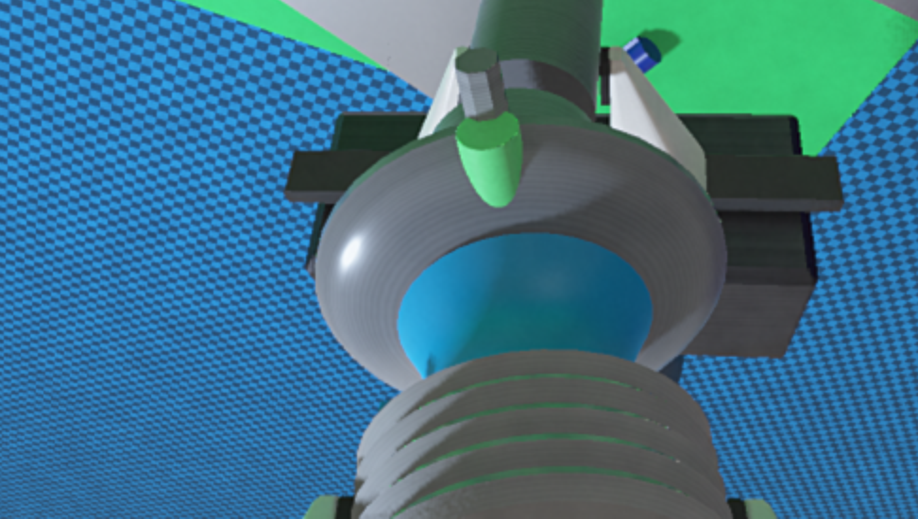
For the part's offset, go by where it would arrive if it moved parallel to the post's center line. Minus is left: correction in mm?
1 mm
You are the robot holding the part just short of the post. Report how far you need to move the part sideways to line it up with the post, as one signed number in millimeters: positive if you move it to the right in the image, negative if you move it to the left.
+1 mm
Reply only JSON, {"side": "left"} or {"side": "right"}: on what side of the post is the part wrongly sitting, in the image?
{"side": "left"}
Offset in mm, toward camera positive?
2 mm
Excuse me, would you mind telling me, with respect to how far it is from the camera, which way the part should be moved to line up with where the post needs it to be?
Farther from the camera
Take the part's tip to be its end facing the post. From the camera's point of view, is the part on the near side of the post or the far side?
The near side.
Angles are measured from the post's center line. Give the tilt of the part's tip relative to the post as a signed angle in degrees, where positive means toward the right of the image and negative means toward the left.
-8°
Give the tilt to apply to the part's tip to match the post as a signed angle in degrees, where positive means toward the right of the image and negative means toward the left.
+8°
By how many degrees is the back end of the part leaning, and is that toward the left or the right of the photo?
8°, toward the right.
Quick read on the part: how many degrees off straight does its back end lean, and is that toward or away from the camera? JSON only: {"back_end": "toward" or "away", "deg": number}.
{"back_end": "toward", "deg": 7}
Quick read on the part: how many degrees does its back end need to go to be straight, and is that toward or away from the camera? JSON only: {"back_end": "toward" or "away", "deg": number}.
{"back_end": "away", "deg": 7}
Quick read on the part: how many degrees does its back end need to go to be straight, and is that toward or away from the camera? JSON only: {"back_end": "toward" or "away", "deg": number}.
{"back_end": "away", "deg": 7}
